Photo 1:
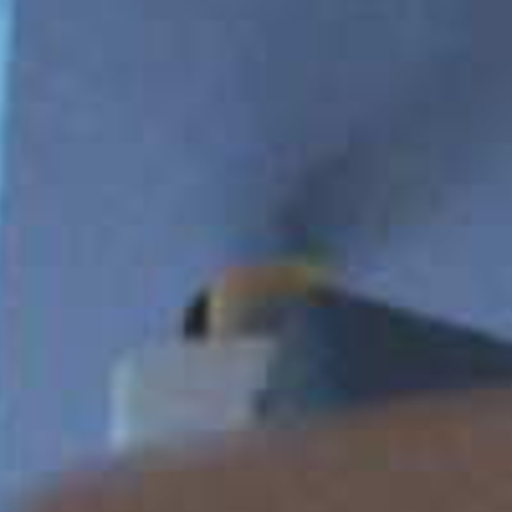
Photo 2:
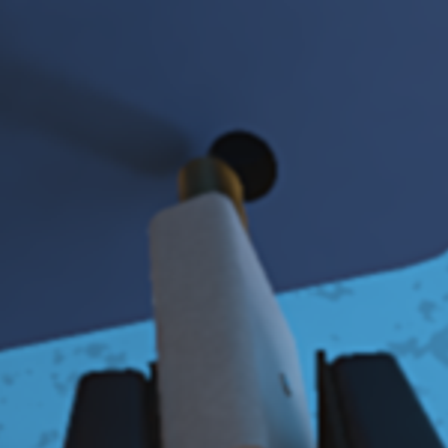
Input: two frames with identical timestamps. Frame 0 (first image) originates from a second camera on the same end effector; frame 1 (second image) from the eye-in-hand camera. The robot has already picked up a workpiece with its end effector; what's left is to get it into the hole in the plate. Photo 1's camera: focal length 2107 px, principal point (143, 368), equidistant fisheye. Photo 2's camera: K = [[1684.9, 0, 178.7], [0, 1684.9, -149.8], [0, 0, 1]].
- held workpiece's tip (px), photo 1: (273, 301)
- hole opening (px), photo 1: (254, 332)
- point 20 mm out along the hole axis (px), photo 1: (215, 424)
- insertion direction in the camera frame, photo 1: [0.15, -0.26, 0.95]
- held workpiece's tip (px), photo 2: (209, 190)
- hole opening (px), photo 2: (241, 167)
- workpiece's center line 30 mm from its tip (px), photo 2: (235, 379)
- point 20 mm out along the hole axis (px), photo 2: (253, 311)
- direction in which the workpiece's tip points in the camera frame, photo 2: [-0.05, -0.30, 0.95]
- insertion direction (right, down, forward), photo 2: [-0.02, -0.46, 0.89]
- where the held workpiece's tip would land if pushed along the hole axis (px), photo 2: (208, 163)
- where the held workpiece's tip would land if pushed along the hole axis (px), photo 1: (279, 286)
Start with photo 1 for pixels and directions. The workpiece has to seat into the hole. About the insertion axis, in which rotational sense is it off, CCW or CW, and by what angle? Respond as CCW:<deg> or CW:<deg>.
CCW:8
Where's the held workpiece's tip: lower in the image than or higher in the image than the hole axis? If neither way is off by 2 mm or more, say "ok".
higher
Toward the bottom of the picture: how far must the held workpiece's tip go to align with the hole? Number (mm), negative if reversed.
2.9
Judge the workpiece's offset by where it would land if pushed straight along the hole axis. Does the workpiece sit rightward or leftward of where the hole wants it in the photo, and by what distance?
Rightward, 1.5 mm
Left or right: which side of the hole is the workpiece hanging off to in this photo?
right
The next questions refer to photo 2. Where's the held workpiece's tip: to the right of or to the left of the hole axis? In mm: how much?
left, 3.3 mm
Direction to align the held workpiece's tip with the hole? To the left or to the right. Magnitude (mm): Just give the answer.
right, 3.3 mm
